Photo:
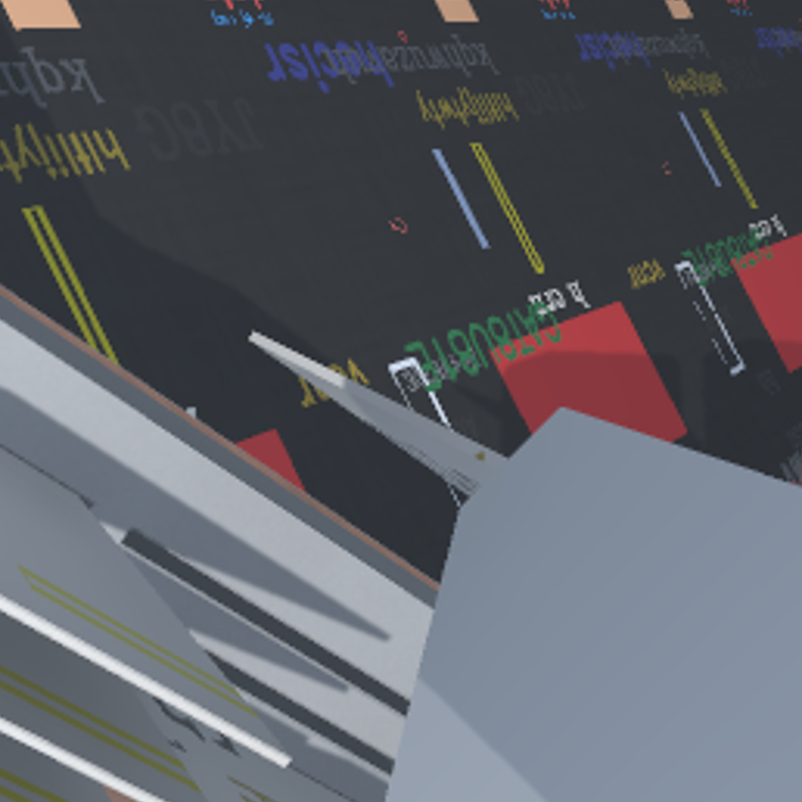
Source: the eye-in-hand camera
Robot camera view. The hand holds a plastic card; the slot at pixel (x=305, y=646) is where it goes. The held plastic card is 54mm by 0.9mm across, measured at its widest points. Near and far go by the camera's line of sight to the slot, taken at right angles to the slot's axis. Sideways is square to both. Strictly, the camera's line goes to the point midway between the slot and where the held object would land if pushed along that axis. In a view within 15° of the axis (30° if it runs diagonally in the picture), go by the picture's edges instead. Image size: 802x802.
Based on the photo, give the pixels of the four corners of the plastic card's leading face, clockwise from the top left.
[263, 338], [607, 584], [602, 590], [258, 346]
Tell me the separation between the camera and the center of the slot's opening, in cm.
15.9 cm
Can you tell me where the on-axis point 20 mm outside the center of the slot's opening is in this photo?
[388, 732]
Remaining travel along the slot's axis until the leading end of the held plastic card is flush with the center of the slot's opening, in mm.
6 mm
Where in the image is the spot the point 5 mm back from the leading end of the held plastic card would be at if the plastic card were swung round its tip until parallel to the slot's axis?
[467, 487]
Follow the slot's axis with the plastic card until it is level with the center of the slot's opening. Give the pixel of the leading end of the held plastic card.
[415, 454]
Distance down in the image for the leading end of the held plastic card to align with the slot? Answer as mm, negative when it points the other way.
+24
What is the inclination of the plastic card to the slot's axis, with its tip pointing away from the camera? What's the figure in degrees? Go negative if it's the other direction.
+7
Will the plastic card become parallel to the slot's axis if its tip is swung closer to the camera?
Yes
